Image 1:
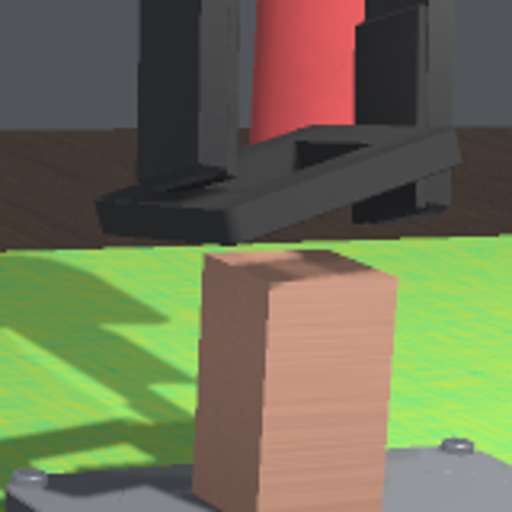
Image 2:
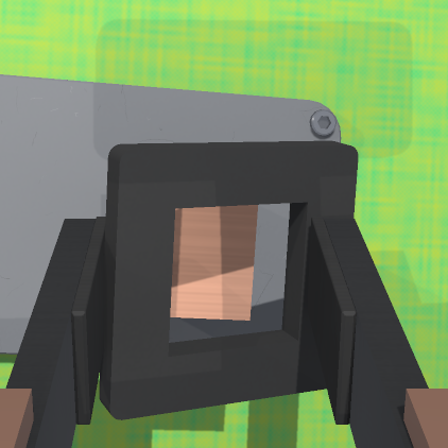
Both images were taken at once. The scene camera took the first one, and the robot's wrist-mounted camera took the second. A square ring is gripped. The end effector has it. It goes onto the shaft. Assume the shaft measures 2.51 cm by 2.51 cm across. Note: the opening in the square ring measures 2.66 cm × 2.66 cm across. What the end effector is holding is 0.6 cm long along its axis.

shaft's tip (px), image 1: (300, 264)
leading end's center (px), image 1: (280, 199)
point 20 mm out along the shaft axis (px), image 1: (306, 149)
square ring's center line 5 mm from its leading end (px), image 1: (273, 171)
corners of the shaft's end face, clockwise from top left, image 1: (203, 252), (328, 249), (398, 277), (270, 281)
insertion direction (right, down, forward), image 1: [-0.08, 0.94, 0.33]
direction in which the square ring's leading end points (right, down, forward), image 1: [0.22, 0.91, 0.37]
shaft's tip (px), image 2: (192, 254)
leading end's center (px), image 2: (224, 268)
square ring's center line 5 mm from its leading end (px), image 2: (236, 275)
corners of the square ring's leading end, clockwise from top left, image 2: (107, 143), (340, 140), (323, 374), (97, 407)
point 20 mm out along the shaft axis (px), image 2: (211, 269)
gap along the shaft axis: 11.3 mm
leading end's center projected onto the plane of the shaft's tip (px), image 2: (213, 260)
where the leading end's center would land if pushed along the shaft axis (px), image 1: (276, 264)
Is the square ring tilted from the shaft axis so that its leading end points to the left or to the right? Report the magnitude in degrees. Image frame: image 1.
17° right
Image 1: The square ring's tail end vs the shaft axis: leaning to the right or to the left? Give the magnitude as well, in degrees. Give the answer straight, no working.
17° left
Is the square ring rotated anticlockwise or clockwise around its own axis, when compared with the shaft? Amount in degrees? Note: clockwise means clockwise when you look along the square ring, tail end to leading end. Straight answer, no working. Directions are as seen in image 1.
4° anticlockwise
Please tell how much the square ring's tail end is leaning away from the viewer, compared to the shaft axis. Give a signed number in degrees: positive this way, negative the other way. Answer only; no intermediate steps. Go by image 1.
-1
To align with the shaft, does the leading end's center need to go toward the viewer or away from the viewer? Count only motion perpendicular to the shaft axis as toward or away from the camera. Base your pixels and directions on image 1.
away
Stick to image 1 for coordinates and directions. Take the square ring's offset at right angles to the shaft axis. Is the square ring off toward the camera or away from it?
toward
